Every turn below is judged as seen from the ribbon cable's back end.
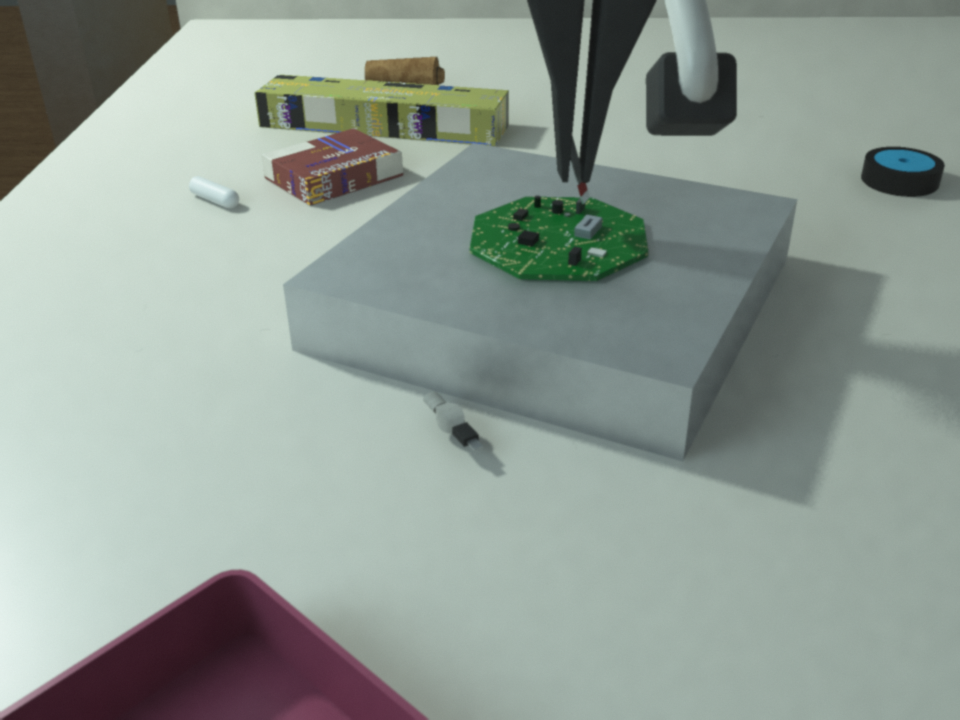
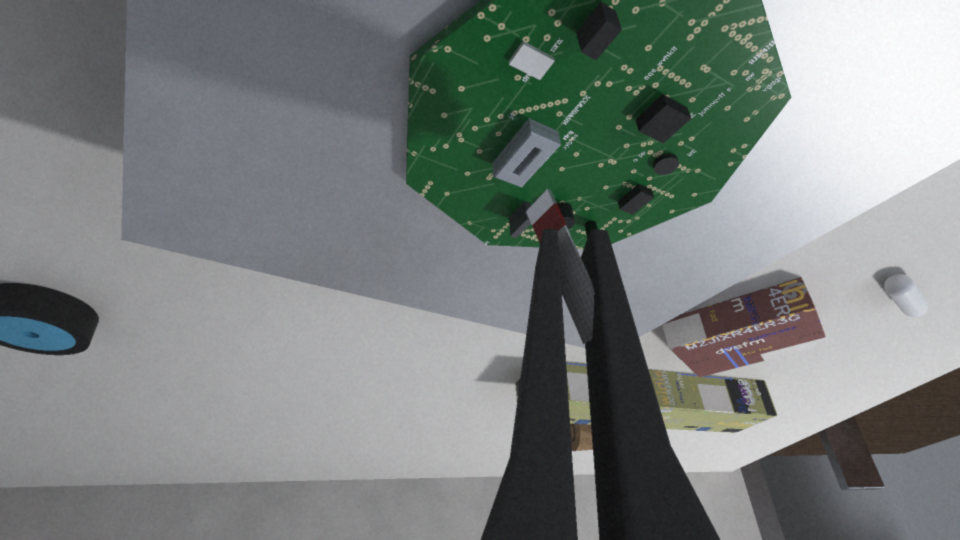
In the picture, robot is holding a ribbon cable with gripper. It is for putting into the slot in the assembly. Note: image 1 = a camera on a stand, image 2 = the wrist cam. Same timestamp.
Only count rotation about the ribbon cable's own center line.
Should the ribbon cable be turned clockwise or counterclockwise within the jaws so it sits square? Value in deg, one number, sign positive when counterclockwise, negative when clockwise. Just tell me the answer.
+30
